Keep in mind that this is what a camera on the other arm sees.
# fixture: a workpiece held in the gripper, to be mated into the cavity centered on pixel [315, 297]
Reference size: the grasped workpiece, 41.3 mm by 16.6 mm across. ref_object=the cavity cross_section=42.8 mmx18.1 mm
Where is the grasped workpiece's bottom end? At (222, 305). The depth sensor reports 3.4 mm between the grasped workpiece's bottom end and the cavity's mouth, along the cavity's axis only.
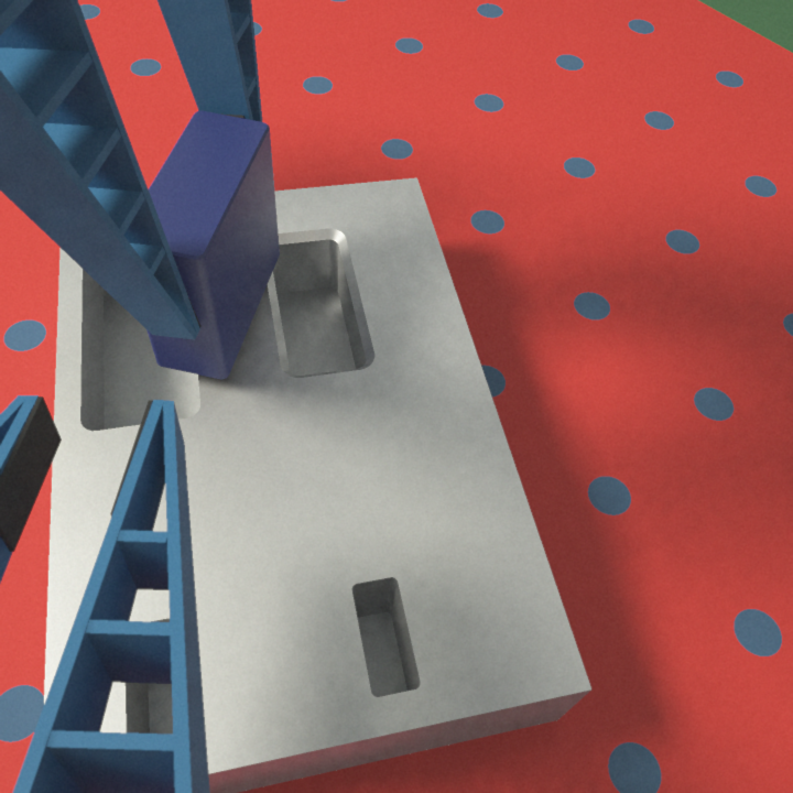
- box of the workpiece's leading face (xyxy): [157, 240, 279, 379]
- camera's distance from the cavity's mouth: 19.1 cm
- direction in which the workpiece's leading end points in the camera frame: [-0.07, 0.57, 0.82]
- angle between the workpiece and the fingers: 8.6 degrees
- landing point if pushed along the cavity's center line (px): (223, 315)

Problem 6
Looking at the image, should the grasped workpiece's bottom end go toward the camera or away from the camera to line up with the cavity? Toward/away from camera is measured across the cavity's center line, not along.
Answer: away

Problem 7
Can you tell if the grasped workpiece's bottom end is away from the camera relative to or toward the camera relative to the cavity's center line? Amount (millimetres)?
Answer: toward, 3 mm

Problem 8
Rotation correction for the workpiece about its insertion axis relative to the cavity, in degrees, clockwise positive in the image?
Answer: -24.2

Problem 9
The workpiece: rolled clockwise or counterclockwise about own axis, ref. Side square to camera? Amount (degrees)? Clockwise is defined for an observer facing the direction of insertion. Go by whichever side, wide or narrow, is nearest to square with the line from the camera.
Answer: clockwise, 26.7 degrees

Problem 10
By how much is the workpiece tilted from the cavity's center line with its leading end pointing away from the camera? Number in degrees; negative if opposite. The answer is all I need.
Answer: -0.2
